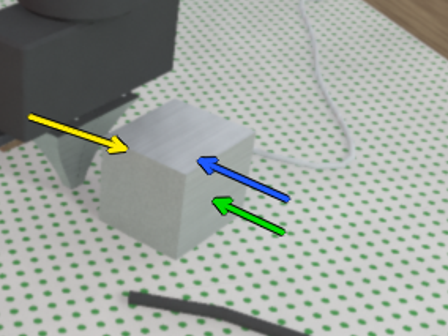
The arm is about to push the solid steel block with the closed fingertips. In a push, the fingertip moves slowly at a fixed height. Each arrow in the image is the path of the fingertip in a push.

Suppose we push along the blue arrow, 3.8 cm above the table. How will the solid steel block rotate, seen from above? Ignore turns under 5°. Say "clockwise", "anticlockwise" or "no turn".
no turn
